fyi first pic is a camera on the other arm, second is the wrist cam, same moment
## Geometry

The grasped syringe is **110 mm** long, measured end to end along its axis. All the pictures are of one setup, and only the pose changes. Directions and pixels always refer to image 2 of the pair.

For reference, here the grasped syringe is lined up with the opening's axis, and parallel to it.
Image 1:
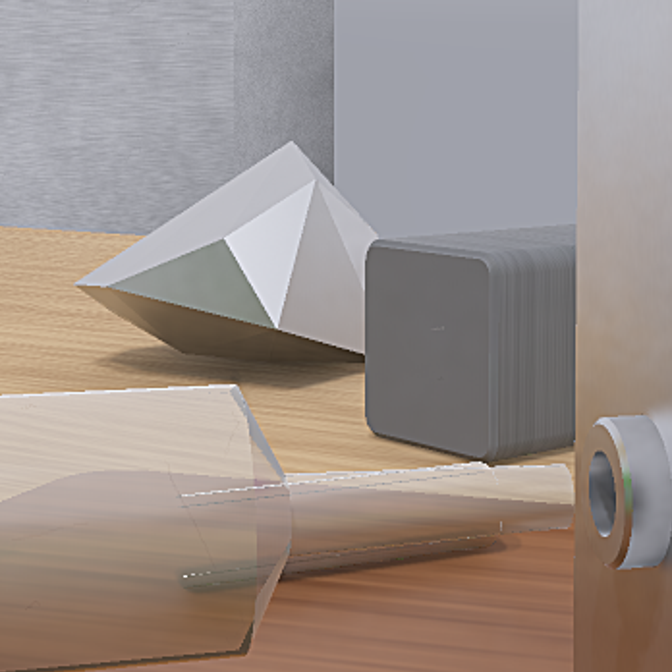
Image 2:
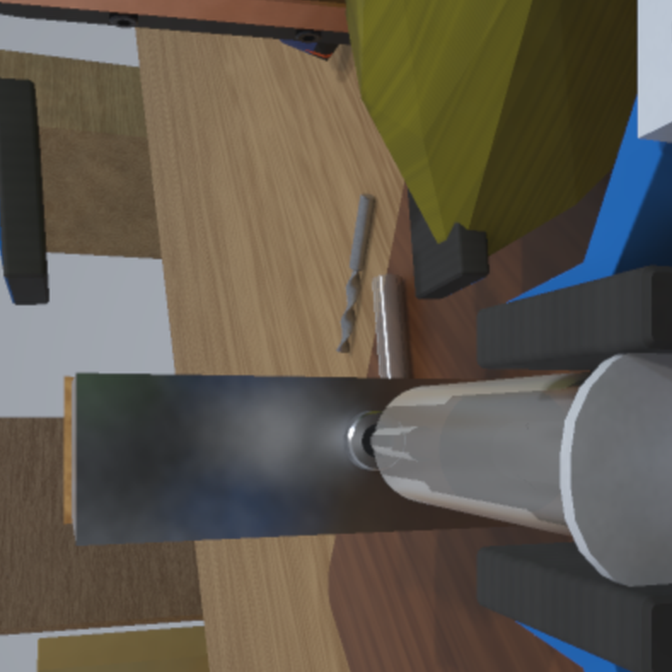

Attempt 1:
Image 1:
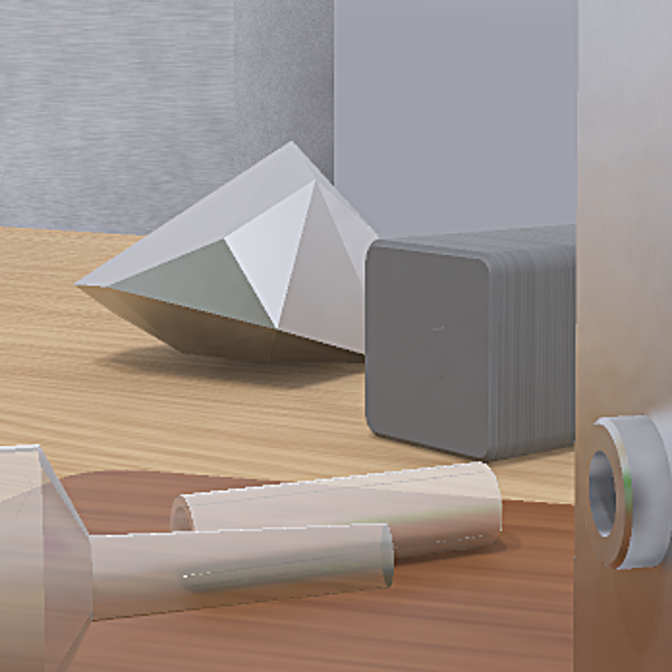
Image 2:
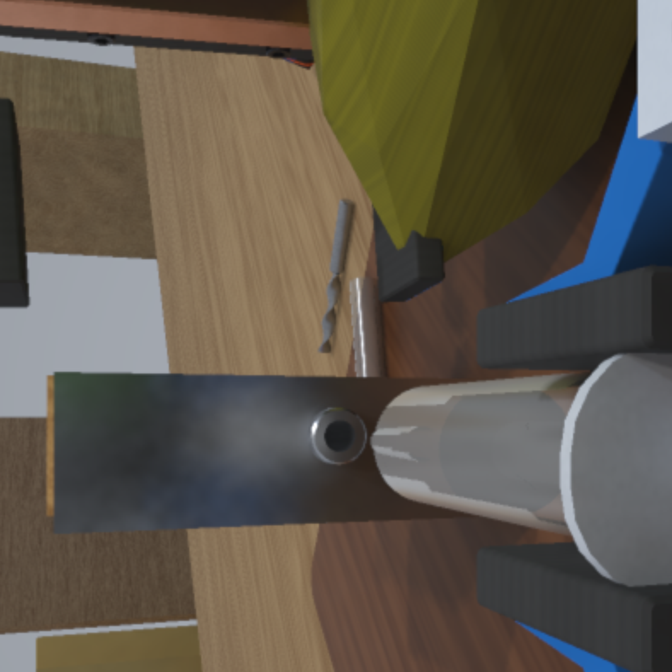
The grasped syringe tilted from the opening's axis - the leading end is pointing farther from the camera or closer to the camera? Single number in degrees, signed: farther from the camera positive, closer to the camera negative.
0

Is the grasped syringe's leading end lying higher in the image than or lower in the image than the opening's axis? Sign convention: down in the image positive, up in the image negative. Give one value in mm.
0.4

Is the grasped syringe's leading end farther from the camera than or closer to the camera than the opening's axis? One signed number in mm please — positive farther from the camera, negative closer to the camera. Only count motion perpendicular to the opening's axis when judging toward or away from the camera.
3.4

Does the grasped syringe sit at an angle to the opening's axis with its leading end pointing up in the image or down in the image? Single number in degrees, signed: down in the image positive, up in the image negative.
0
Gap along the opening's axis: 14.8 mm

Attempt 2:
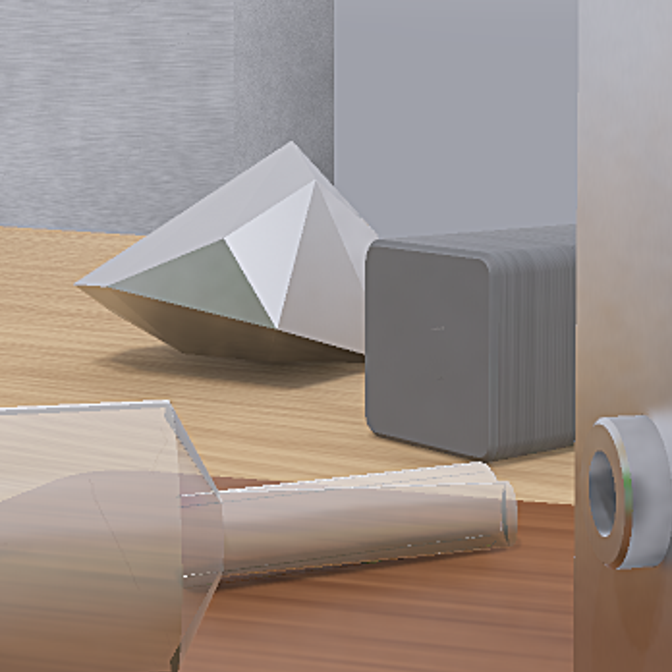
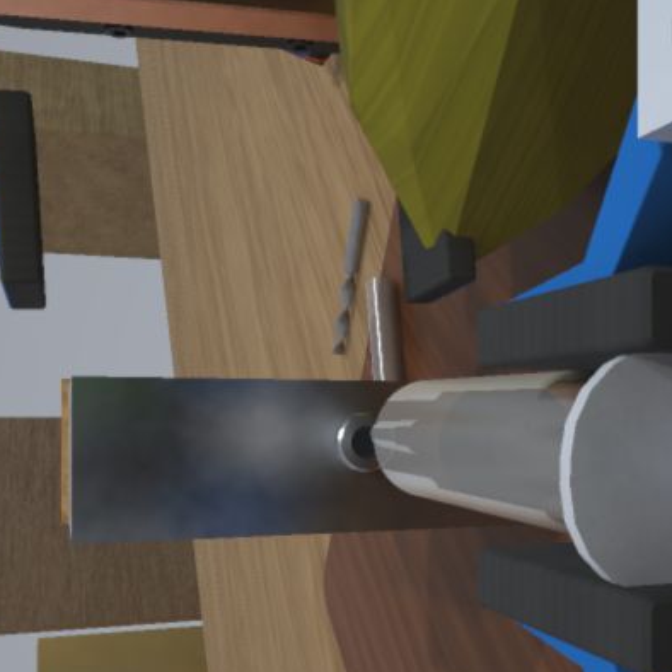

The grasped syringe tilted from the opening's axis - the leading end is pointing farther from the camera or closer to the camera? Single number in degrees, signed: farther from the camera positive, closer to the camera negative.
0

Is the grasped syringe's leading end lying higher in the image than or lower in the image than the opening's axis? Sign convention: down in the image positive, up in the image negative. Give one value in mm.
-1.6

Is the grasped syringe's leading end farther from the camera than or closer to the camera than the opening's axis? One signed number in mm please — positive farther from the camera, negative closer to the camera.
0.5

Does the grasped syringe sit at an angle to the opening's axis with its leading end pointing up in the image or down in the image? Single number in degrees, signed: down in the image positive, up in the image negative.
-1
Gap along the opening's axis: 7.0 mm

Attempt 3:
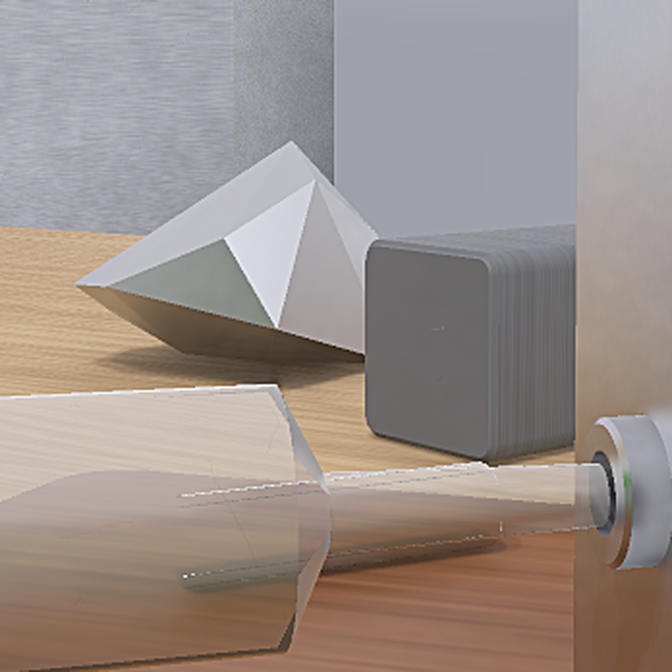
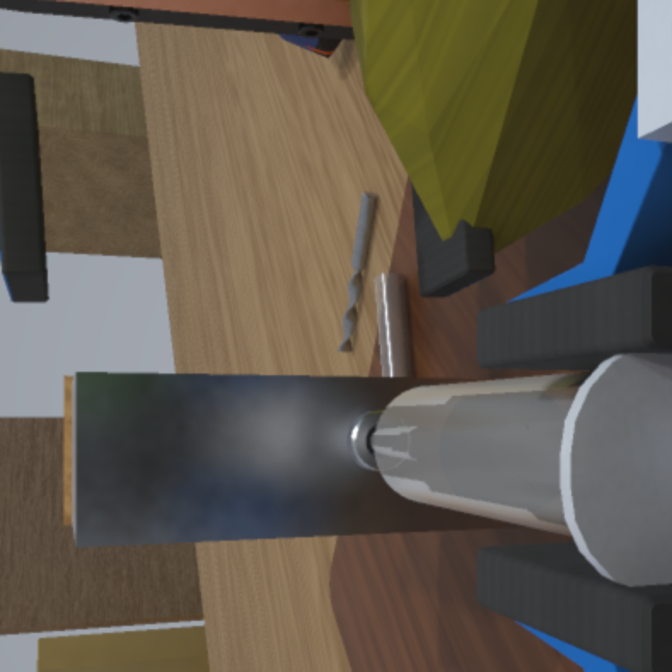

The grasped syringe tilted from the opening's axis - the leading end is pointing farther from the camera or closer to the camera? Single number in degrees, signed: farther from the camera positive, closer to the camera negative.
0

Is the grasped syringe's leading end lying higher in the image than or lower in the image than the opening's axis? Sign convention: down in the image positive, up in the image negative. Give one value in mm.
0.0

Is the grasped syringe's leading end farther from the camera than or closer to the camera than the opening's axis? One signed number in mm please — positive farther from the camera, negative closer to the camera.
0.1

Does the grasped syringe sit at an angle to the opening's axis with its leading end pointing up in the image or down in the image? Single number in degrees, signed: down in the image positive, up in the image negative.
0
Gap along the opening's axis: 0.2 mm

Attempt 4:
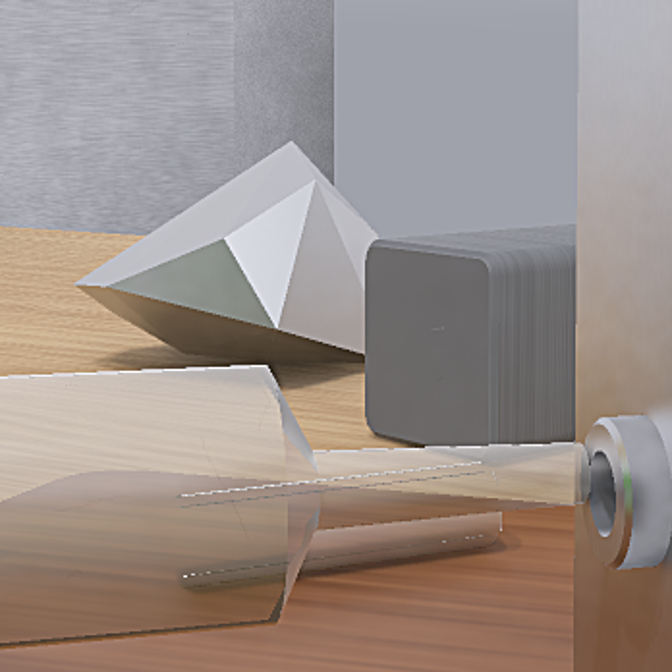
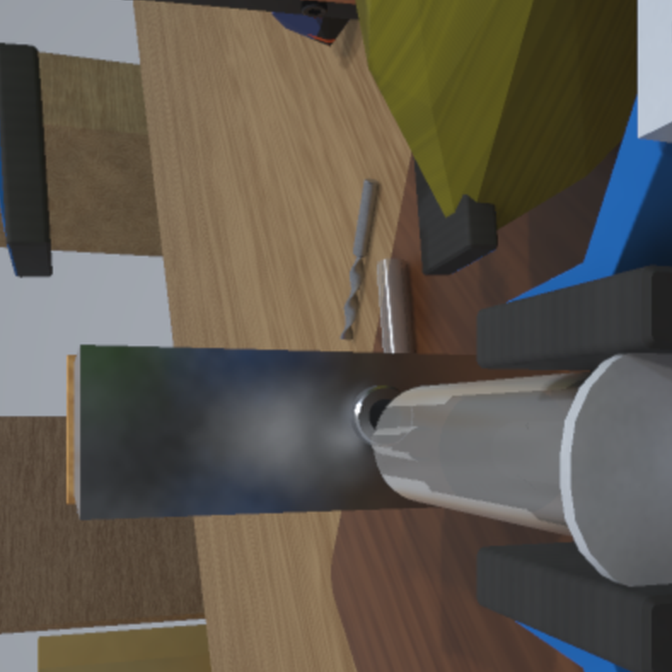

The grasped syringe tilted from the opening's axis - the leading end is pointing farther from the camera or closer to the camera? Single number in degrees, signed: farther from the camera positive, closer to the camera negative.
0

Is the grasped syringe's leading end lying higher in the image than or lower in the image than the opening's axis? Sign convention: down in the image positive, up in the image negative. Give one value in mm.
4.2

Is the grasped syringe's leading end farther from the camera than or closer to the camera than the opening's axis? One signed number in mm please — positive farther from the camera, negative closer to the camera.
-0.4

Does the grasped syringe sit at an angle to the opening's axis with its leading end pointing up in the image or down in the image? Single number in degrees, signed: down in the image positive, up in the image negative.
0
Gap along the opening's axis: 0.2 mm
